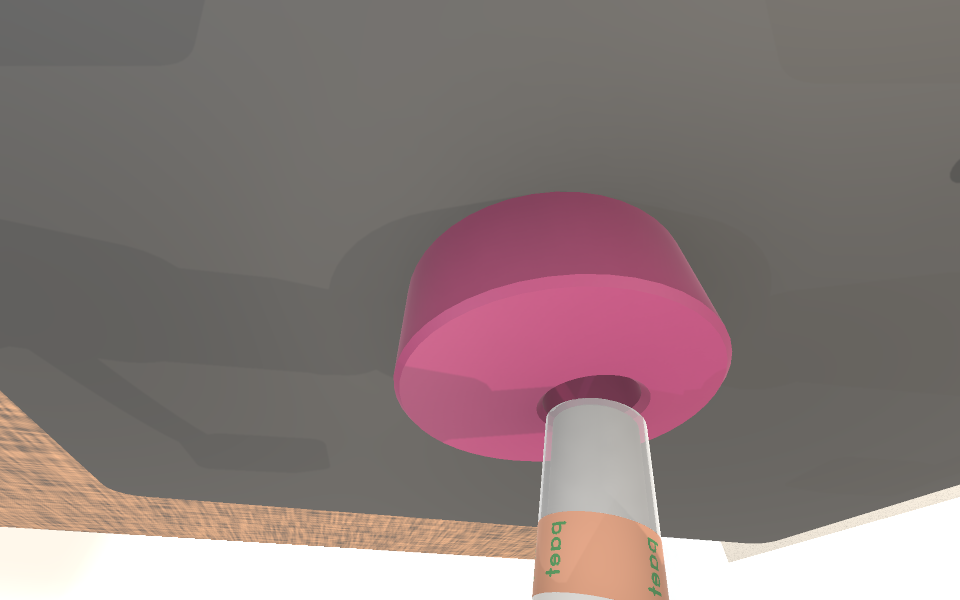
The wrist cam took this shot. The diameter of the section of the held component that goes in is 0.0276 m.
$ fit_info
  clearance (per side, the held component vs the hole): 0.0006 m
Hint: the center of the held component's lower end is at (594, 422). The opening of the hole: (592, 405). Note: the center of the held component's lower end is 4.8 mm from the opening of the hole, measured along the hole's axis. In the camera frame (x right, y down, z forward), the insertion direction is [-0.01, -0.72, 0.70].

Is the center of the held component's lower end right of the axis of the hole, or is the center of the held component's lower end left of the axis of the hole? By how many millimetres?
0.4 mm left

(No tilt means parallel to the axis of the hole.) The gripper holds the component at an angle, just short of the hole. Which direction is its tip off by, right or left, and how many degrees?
Right, 10 degrees

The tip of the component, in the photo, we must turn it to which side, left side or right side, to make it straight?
left

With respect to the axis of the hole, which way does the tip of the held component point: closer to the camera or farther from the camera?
farther
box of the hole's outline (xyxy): [543, 379, 643, 428]
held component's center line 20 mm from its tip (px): (596, 494)
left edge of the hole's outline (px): (544, 413)
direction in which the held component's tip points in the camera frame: [0.19, -0.67, 0.72]
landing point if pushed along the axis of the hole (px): (591, 407)
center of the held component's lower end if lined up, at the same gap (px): (595, 421)
